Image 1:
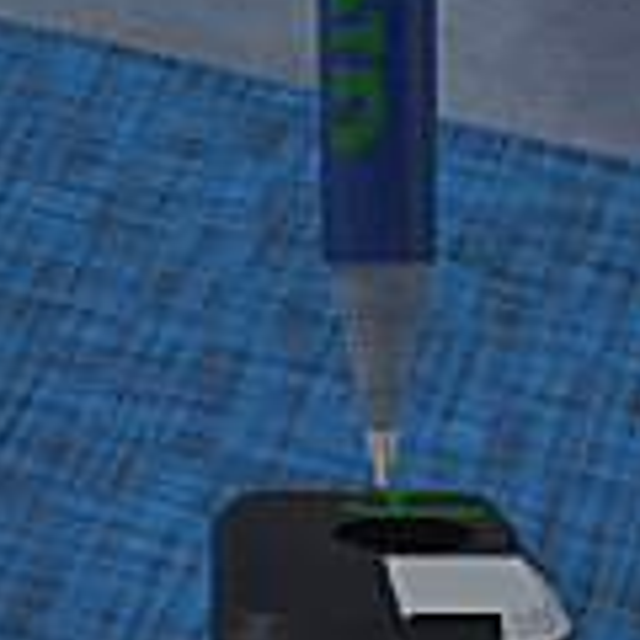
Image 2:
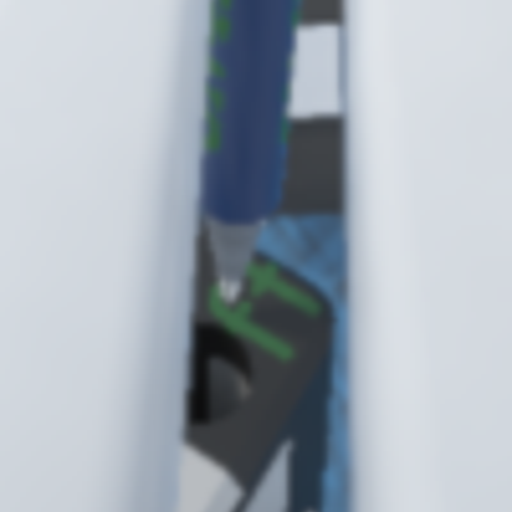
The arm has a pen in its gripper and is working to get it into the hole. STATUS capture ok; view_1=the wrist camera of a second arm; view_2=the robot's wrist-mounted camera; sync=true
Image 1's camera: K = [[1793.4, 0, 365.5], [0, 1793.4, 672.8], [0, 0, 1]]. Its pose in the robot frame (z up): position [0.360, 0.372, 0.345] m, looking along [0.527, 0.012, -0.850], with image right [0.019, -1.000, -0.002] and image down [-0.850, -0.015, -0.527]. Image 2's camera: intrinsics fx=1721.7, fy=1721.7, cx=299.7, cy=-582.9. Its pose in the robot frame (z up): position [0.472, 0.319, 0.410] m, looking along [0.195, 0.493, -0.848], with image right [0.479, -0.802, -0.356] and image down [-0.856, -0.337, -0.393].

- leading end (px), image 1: (383, 483)
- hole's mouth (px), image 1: (404, 533)
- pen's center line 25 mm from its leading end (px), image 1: (377, 81)
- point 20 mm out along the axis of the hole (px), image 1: (412, 203)
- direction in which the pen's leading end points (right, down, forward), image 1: [0.02, 0.98, 0.21]
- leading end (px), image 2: (228, 299)
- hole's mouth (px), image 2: (200, 371)
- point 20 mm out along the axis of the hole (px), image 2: (199, 236)
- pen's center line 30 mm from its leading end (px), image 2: (250, 49)
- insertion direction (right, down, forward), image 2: [-0.03, 0.84, 0.54]
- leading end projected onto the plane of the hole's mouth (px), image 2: (228, 311)
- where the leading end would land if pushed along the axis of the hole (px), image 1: (382, 510)
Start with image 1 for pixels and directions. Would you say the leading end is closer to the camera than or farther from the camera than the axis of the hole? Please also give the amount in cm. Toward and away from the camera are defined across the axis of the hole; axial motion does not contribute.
farther, 0.56 cm
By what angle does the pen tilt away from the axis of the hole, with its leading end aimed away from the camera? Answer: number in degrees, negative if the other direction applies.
-7.2
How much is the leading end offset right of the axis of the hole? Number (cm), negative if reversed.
-0.15
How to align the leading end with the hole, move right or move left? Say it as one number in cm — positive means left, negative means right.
-0.15
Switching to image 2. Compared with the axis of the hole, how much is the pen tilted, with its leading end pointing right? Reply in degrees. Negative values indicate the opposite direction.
-3.1
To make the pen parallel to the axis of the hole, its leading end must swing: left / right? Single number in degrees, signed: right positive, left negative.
3.1
